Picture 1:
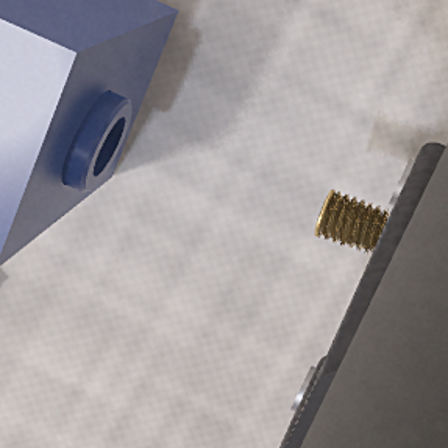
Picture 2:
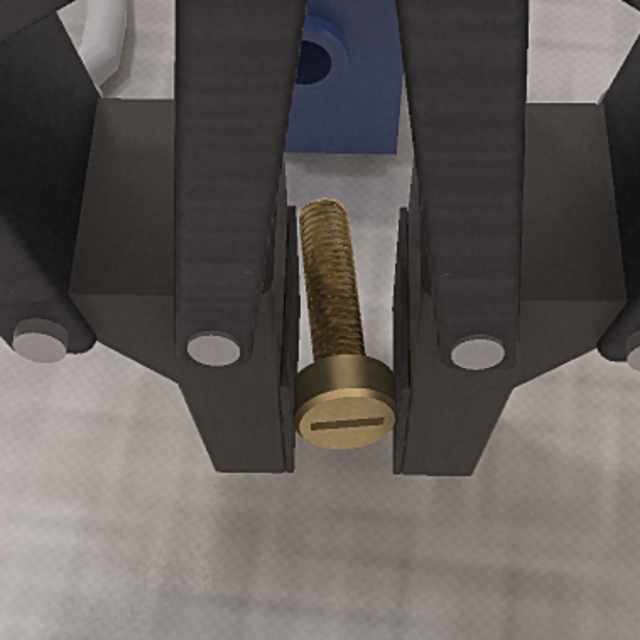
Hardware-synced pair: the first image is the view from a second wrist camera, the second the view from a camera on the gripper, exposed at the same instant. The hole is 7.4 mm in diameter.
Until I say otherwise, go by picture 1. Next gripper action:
Swing the held part's rear end 4 deg toward the bottom of the picture and 7 deg away from the viewer, pivoting on its leading end. Move the held part 2.8 mm toward the bottom of the picture and 1.4 mm away from the viewer. Then push it straight in.
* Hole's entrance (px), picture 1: (109, 146)
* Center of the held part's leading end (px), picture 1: (323, 212)
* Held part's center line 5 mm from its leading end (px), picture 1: (364, 226)
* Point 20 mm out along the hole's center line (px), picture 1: (278, 219)
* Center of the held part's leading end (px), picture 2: (323, 215)
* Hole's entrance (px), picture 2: (303, 63)
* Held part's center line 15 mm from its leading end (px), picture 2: (334, 315)
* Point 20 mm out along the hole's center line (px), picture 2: (298, 188)
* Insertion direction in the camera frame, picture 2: [0.02, -0.92, 0.39]
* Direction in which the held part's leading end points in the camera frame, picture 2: [-0.09, -0.88, 0.47]
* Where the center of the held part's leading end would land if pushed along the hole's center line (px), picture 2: (327, 61)
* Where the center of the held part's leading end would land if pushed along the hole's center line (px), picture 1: (118, 122)
